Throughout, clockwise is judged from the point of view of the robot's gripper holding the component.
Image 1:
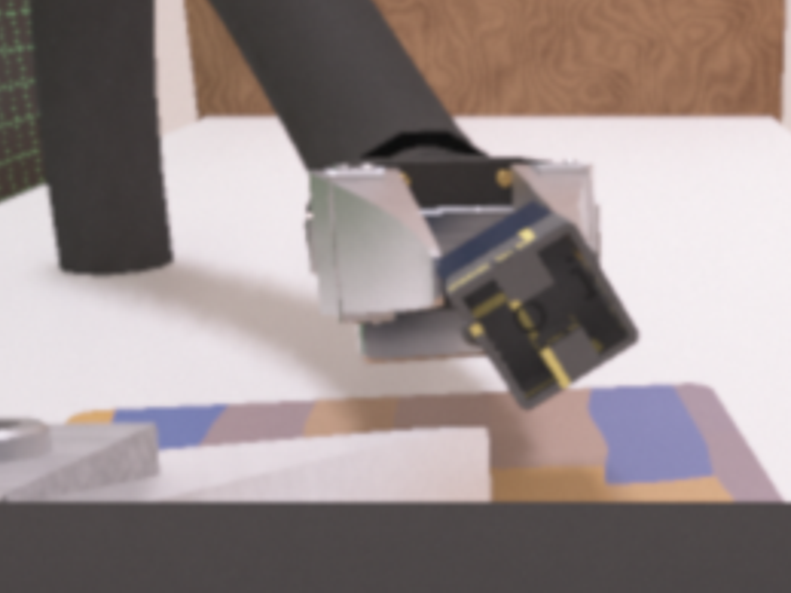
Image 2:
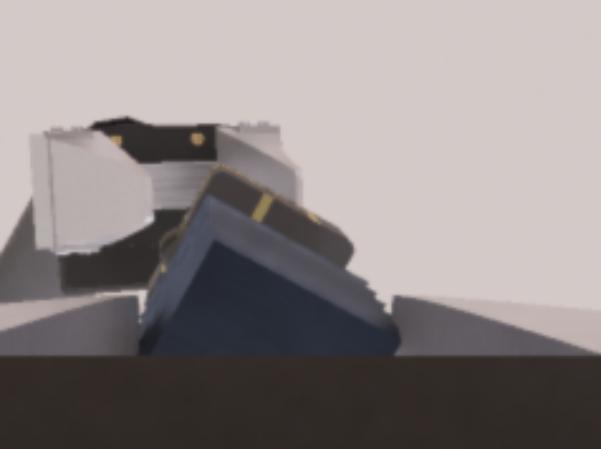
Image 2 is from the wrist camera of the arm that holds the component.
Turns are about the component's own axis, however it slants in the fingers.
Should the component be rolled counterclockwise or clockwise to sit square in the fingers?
Counterclockwise
